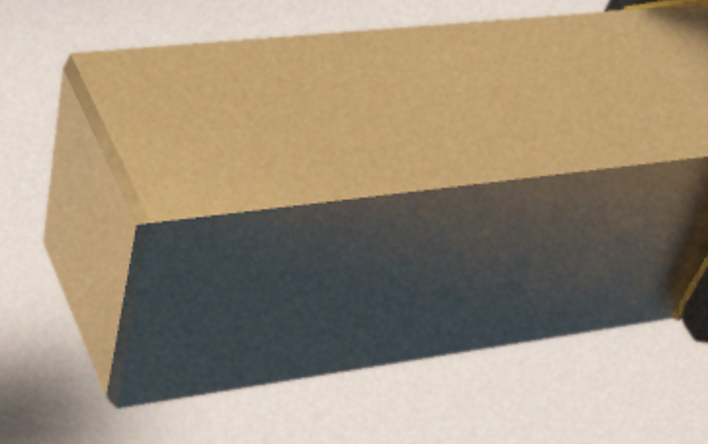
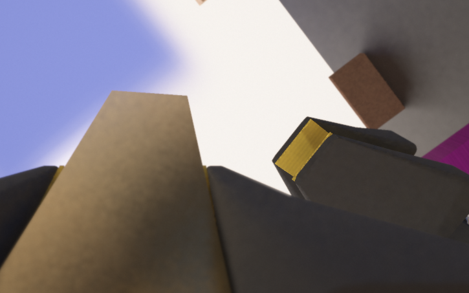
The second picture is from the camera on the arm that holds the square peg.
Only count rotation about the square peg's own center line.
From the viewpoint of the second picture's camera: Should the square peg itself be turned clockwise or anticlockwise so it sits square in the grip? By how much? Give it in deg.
Anticlockwise, 4°
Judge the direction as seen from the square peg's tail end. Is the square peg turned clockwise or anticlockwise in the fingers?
Clockwise
